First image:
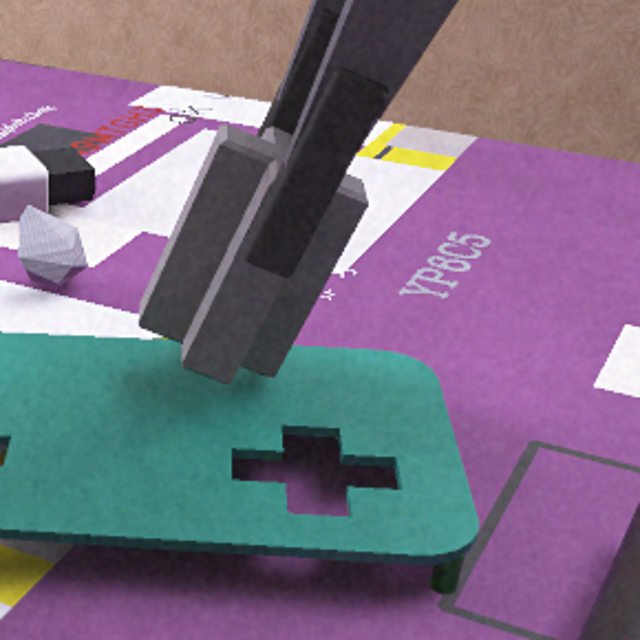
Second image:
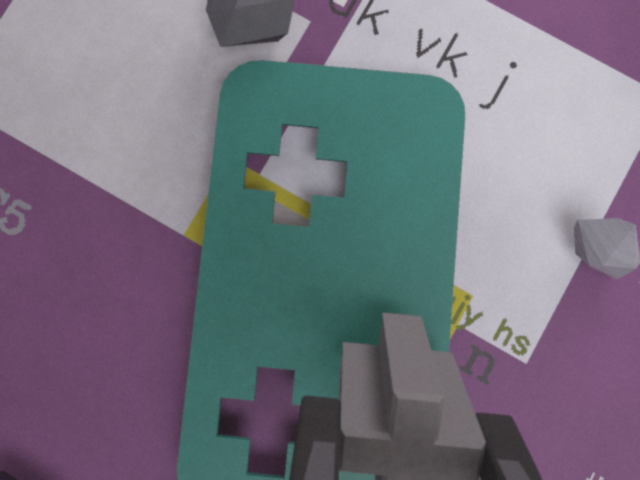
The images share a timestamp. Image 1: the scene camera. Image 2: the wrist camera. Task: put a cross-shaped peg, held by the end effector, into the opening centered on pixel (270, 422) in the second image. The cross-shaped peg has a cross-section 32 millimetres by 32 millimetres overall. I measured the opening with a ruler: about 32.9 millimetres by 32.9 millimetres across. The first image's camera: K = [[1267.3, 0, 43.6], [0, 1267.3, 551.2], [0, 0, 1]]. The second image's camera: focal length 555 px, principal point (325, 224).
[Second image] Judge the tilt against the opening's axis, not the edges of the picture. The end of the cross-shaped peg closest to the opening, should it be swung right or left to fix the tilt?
It should be swung left.

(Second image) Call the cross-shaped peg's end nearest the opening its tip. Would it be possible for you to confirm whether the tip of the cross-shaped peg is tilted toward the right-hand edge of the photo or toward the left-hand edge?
It is tilted toward the right-hand edge.

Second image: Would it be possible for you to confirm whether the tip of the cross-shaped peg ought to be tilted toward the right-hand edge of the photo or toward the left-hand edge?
It ought to be tilted toward the left-hand edge.

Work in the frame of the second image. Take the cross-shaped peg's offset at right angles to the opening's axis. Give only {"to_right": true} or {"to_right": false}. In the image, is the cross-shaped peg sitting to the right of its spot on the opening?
{"to_right": true}

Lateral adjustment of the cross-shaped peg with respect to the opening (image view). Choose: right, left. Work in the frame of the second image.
Left

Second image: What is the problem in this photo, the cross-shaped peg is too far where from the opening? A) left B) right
B

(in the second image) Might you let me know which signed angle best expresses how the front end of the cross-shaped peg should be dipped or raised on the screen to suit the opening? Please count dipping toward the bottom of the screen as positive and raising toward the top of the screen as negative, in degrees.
+20°

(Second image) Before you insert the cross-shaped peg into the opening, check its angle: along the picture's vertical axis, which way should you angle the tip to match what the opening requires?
Down

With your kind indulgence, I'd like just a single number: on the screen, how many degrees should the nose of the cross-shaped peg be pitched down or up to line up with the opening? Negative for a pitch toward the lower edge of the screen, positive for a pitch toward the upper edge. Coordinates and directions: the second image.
-20°

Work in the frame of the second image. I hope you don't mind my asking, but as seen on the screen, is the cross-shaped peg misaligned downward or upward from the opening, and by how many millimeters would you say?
Upward, 19.3 mm

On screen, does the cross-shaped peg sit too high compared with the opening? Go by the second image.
Yes

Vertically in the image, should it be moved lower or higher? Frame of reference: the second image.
Lower
